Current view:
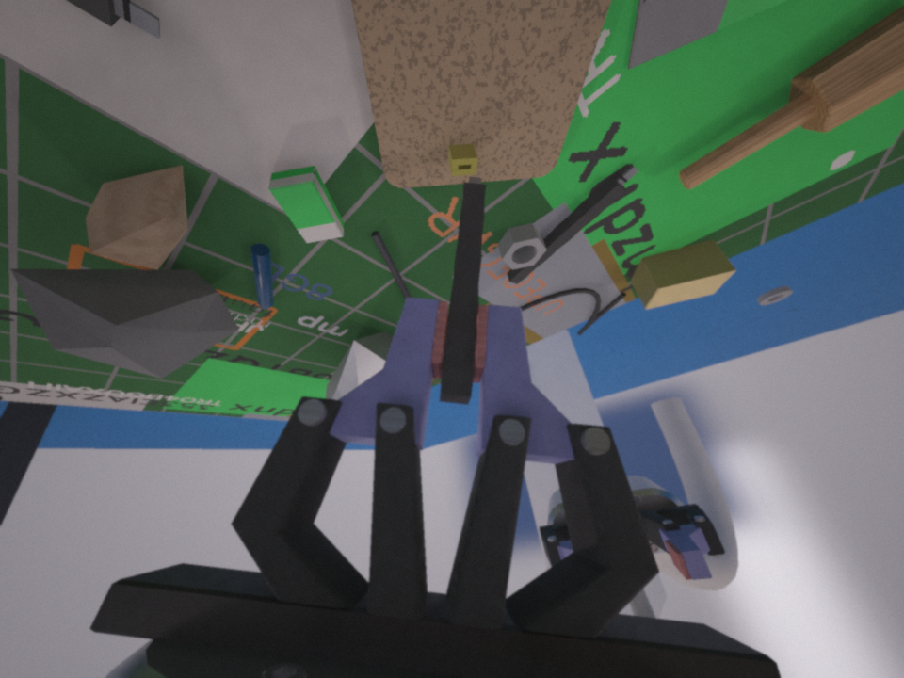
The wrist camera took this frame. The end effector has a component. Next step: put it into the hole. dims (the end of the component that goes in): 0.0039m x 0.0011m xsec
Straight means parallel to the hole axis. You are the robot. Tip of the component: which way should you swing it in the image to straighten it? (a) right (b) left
b
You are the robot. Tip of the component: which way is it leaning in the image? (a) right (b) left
a
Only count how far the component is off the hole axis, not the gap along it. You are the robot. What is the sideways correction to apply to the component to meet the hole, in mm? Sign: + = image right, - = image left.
-2 mm
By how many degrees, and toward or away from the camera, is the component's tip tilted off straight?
4 degrees, away from the camera.
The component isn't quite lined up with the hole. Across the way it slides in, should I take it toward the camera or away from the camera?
toward
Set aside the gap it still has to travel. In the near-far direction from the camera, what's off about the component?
It's too far from the camera.
